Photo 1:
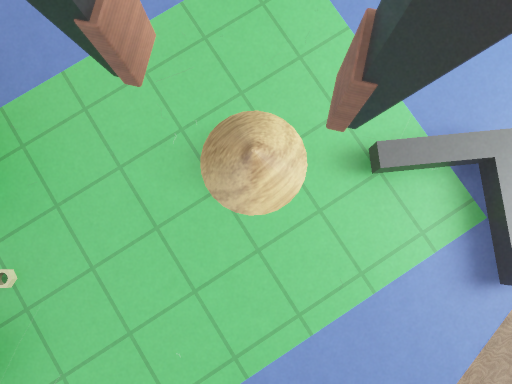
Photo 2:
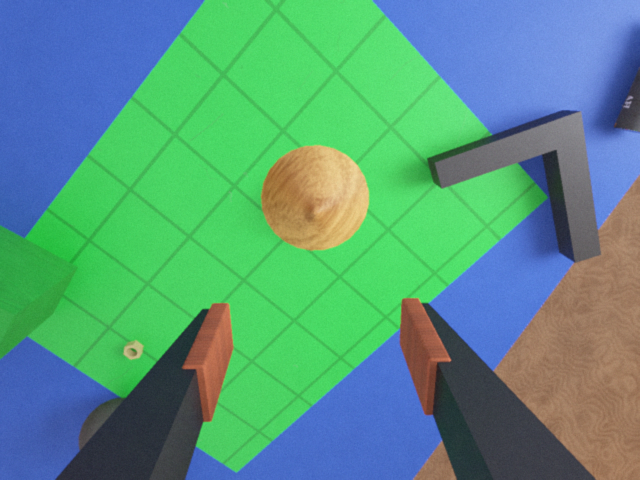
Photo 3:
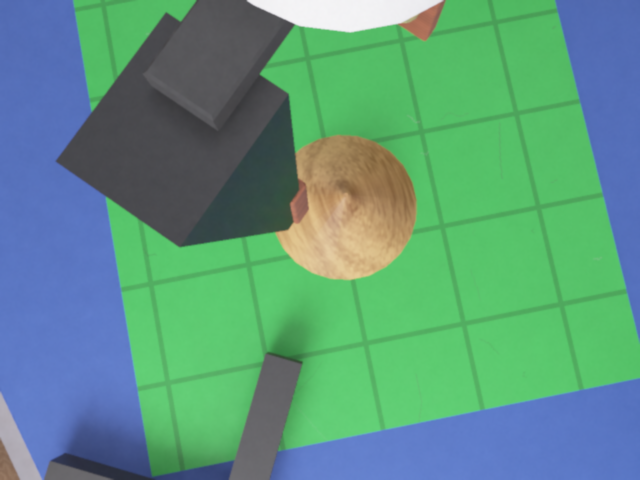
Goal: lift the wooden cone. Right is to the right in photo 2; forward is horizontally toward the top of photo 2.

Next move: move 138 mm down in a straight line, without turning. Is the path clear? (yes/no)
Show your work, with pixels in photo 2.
Path of the gripper's tip: [316, 323] to [313, 220]
Height above the table: 165 mm to 27 mm
Nothing is in the way.
Answer: yes
